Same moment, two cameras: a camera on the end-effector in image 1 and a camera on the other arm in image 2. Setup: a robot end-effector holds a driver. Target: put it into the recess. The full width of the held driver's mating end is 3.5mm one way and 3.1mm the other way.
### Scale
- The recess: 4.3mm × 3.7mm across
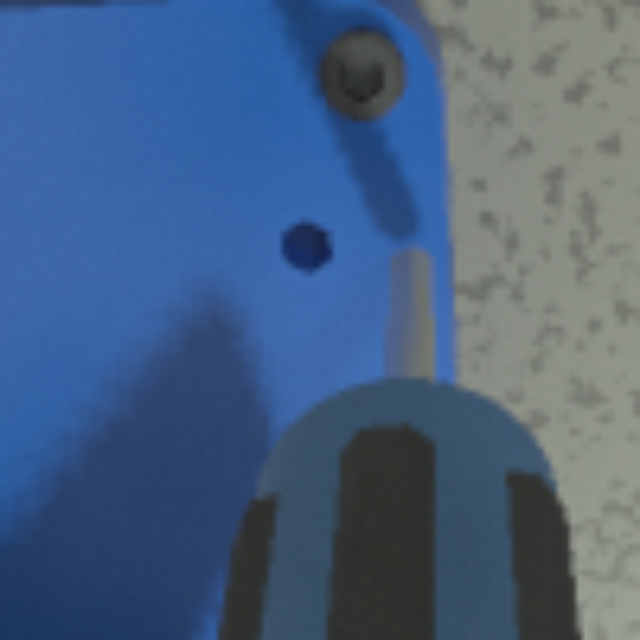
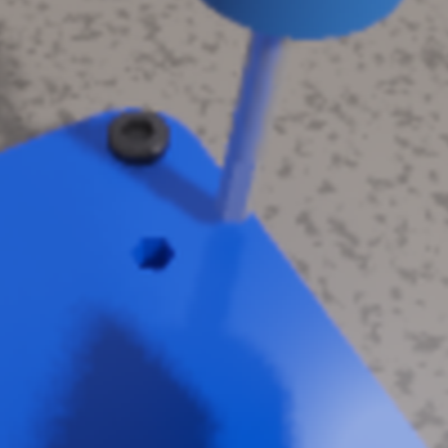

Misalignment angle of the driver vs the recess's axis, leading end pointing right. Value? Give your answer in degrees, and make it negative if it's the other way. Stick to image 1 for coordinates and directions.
-4
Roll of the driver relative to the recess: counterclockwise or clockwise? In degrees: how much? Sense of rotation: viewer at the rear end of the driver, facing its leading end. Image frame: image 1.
Can't tell exactly from this view: probably between 23° clockwise and 10° counterclockwise. A closer look or another angle would help.
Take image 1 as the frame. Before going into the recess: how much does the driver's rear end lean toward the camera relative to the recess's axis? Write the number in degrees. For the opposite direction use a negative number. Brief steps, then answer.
Leading end at [411, 265]
30 mm back along its center line: [408, 472]
If it were straight, that would be at [386, 427]
The difference has a component of 39.9 px away from the camera
At about 15.26 px/mm, that's 39.9 / 15.26 = 2.6 mm
Its rear end leans asin(2.6 / 30) = 5° that way, so its leading end points toward the camera
=> -5
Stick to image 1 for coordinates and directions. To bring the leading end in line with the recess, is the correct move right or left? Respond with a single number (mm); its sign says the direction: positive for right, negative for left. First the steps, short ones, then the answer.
Leading end at [411, 265], recess at [306, 247]
Gap along the axis ≈ 2.7 mm
Pushed straight in, it lands at [413, 254]
Its miss has a component of 105.8 px right
Scale that way ≈ 13.27 px/mm
Offset = 105.8 / 13.27 = 8.0 mm
=> -8.0
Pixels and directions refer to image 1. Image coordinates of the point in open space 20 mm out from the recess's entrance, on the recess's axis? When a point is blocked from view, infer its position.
[275, 341]
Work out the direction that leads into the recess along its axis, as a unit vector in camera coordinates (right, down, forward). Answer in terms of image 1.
[0.06, -0.50, 0.86]
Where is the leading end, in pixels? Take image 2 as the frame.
[233, 209]
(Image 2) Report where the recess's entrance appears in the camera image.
[153, 253]
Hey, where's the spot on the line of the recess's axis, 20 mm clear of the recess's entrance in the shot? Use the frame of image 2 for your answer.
[149, 111]
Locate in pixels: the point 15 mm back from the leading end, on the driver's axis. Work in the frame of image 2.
[254, 112]
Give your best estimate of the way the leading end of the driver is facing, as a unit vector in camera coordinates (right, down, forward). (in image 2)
[-0.09, 0.57, 0.82]
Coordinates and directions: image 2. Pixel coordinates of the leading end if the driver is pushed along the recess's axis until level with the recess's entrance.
[232, 226]
